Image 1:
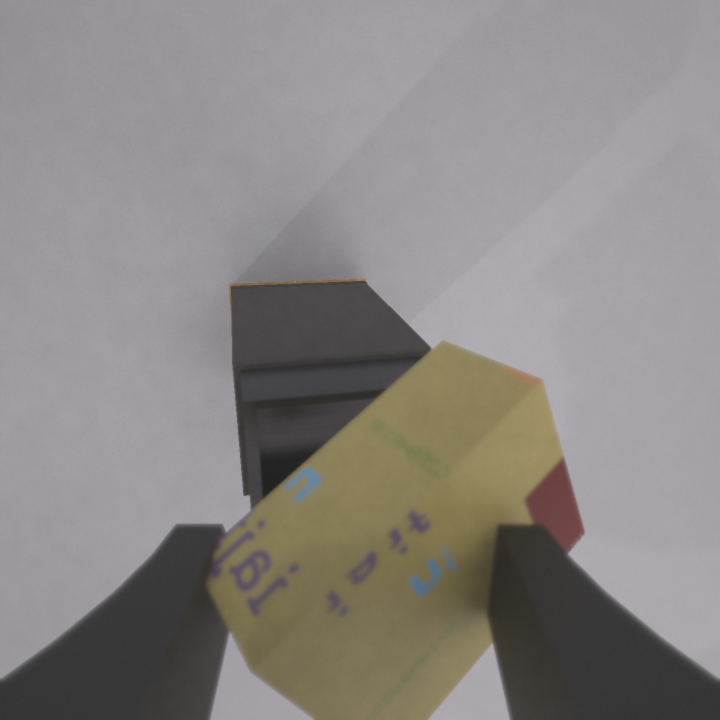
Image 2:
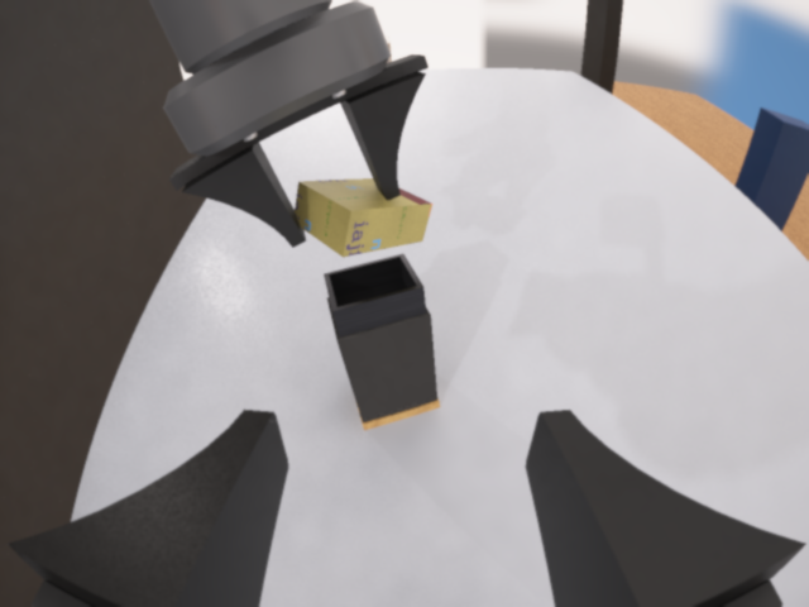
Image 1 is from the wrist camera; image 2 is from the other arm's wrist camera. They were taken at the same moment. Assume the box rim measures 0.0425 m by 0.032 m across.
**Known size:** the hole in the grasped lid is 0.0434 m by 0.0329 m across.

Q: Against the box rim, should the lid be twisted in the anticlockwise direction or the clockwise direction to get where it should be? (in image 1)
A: clockwise
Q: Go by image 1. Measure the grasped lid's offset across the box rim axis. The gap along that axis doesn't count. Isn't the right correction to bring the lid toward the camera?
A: No
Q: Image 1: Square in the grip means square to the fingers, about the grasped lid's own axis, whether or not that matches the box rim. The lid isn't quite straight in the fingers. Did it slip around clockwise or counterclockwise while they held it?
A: It slipped around counterclockwise, 28 degrees.
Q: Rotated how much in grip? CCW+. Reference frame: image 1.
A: +28°
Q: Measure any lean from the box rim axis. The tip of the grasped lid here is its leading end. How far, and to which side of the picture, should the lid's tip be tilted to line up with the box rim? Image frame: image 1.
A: 20° to the right
